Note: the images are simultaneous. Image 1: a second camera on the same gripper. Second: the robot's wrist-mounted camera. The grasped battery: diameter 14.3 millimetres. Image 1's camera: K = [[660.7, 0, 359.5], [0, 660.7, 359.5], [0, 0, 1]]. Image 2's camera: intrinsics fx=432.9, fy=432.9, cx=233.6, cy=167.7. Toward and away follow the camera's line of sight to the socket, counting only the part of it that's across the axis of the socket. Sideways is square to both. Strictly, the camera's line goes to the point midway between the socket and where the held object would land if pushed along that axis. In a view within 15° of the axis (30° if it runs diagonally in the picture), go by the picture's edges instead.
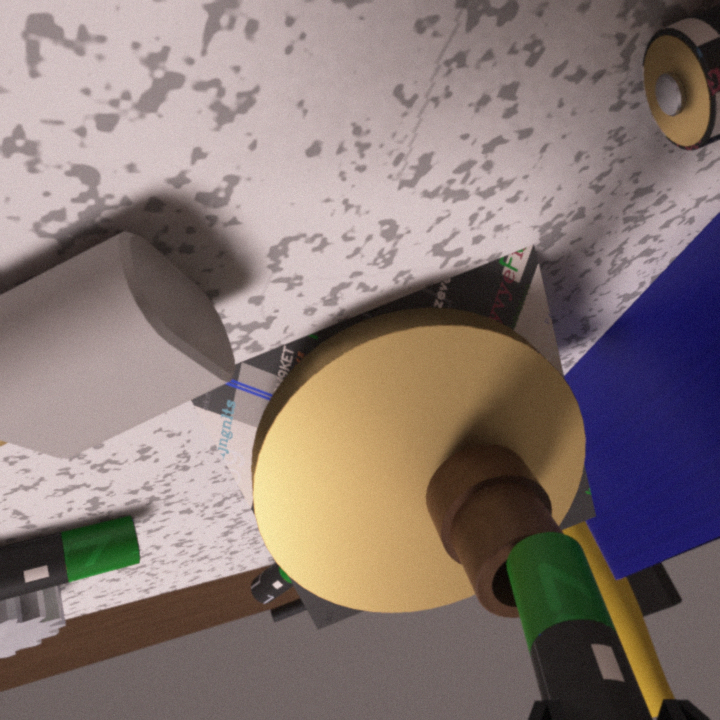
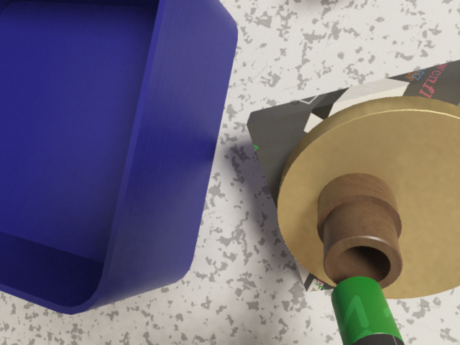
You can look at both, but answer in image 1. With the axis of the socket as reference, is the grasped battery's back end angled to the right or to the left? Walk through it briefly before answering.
Tip at (544, 559)
20 mm back along its center line: (576, 652)
If it were straight, that would be at (598, 645)
The difference has a component of 23.2 px to the left
At about 6.3 px/mm, that's 23.2 / 6.3 = 3.7 mm
Its back end leans asin(3.7 / 20) = 11° that way, so its tip points to the right
Answer: Left
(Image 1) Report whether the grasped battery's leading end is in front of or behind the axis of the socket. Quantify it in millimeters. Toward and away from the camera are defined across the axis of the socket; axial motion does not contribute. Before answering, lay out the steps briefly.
Image 1: tip at (544, 559), socket at (528, 578)
Image 2: tip at (355, 294), socket at (362, 266)
Let g be the gap along the axis, d the offset away from image 1's camera, and s the offset to the right in image 1
s ≈ 4.5 mm
In image 1 it looks -1.5 mm out along the axis: 0.76 g + 0.65 d - 0.01 s = -1.5
In image 2 it looks 7.7 mm out along the axis: 0.69 g - 0.69 d + 0.21 s = 7.7
Solving: g = 3.5 mm, d = -6.3 mm
Answer: 6.3 mm in front
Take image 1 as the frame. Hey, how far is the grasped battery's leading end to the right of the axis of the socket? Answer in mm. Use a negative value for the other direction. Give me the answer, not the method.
4.5
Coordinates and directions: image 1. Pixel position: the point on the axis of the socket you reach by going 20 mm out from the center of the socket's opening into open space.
(576, 662)
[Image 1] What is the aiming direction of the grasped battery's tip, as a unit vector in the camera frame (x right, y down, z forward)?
[0.00, -0.48, 0.88]
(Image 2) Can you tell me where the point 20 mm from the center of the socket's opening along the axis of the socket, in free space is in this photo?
(368, 325)
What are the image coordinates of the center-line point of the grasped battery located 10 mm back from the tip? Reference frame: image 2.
(365, 322)
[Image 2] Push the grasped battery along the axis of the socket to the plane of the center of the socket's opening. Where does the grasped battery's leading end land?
(355, 285)
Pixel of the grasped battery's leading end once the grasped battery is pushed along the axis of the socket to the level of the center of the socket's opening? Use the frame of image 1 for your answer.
(536, 546)
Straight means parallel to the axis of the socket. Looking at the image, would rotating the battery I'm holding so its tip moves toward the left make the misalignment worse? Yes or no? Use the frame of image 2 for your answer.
Yes
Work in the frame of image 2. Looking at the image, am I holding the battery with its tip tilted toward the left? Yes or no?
Yes
